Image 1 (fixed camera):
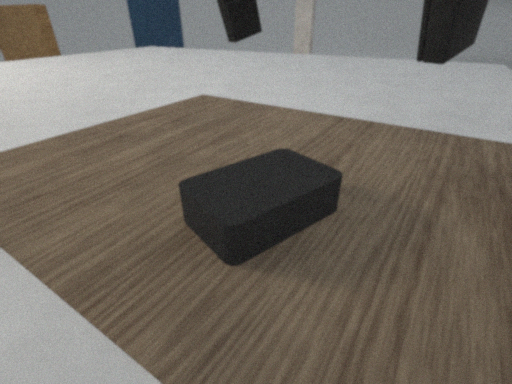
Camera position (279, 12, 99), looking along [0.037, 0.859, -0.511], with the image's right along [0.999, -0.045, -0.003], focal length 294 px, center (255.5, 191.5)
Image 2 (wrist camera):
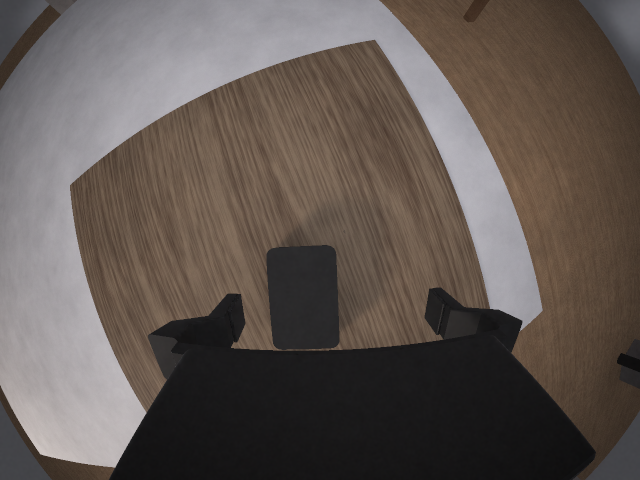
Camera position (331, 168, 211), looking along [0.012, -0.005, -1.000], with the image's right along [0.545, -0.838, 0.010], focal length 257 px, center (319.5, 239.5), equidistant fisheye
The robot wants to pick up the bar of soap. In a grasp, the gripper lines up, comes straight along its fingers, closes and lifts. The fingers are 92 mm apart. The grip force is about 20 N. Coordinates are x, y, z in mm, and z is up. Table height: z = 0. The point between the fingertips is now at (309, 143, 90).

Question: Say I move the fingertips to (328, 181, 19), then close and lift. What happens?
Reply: A finger catches its edge, and pushes it aside.

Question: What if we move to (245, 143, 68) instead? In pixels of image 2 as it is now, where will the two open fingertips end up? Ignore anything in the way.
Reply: (207, 375) and (350, 380)

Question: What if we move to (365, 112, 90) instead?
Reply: (359, 248) and (510, 244)

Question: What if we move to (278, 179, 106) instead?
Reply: (148, 321) and (337, 330)

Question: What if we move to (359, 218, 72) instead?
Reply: (198, 160) and (352, 151)

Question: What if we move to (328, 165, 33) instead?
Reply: (253, 249) and (384, 247)

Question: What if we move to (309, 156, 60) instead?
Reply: (239, 283) and (389, 281)

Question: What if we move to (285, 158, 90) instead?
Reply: (197, 327) and (376, 328)

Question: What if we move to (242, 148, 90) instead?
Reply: (185, 389) and (344, 399)
